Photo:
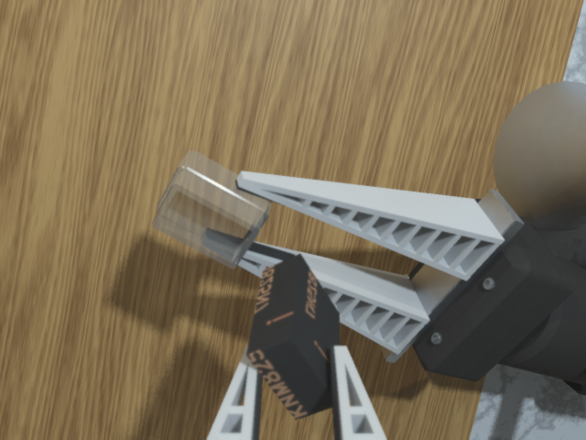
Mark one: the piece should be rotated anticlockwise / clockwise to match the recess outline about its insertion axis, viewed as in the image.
anticlockwise
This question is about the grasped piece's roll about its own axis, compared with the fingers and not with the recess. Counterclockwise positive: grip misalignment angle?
+30°
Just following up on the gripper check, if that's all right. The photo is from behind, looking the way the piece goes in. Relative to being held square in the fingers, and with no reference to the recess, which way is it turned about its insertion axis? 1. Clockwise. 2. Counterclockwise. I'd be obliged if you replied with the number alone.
2
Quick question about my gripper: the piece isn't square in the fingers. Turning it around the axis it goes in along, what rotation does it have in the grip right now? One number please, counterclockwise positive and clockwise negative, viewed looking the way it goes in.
30°
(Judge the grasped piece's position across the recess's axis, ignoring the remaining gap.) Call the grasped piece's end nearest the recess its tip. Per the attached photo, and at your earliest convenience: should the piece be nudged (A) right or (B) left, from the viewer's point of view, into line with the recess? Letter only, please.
B
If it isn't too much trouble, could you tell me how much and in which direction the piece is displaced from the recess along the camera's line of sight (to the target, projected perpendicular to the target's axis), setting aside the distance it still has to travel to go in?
8.3 mm away from the camera
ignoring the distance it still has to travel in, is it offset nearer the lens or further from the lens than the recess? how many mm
further from the lens, 8.3 mm
